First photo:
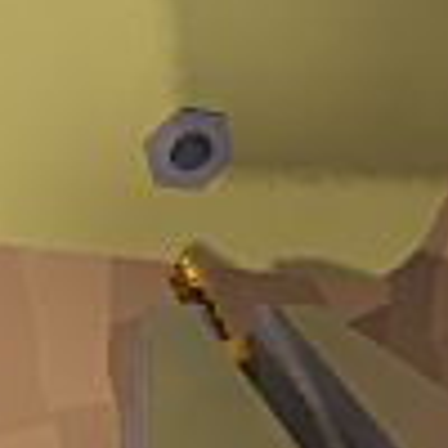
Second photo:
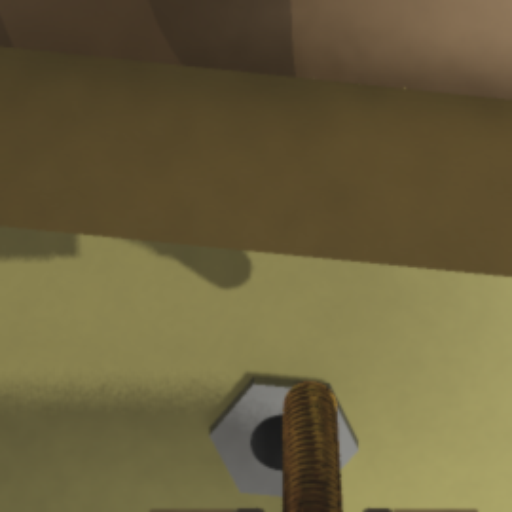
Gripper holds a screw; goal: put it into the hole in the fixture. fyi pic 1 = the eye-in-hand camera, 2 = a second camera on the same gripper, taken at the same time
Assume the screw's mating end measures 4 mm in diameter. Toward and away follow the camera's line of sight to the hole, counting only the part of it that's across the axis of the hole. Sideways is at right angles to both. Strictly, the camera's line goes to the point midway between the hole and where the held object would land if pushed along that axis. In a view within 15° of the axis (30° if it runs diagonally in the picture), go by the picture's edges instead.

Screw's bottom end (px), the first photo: (182,270)
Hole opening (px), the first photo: (191,152)
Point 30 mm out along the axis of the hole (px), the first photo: (279,304)
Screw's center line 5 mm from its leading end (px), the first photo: (194,295)
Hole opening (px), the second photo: (284,442)
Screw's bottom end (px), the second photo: (309,403)
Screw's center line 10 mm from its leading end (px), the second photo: (312,497)
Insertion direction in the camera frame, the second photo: [0.00, -0.32, 0.95]
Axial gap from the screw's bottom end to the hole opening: 9 mm
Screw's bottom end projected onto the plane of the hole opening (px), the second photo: (308,329)
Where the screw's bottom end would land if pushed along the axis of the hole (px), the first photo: (160,225)
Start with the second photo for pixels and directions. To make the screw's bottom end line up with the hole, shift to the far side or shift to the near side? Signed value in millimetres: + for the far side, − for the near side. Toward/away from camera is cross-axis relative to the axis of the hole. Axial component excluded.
+11
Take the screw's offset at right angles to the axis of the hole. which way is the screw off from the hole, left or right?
right
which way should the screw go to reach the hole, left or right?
left
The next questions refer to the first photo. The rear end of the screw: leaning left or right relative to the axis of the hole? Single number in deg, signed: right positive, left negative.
0
